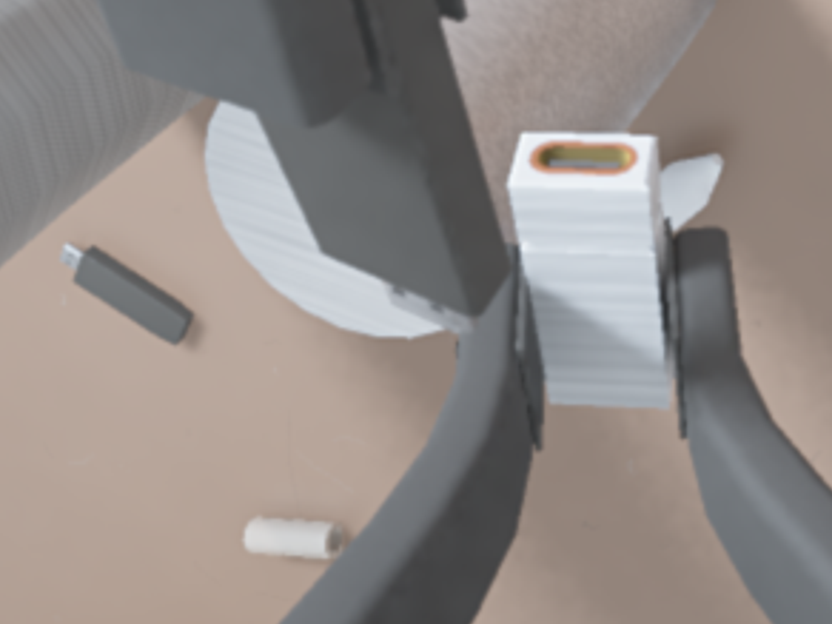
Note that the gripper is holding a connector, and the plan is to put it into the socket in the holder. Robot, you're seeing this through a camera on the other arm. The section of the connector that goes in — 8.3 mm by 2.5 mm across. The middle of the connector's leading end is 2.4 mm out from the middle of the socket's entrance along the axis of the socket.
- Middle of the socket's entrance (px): (583, 158)
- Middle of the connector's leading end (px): (434, 309)
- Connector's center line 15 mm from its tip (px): (393, 202)
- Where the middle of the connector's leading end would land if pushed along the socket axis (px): (439, 328)

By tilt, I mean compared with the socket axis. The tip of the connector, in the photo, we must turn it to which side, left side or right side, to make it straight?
left

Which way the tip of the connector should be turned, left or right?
It should be turned to the left.

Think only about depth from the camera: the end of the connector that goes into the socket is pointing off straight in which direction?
Away from the camera

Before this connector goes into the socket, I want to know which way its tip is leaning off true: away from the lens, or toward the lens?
Away from the lens

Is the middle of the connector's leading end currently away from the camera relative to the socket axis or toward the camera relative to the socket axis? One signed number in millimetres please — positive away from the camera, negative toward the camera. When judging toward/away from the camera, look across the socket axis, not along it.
-17

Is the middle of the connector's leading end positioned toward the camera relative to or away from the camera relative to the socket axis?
Toward

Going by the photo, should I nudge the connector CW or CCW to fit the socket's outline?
Nudge it 21° CCW.

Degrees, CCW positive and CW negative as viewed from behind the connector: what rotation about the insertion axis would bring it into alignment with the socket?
21°
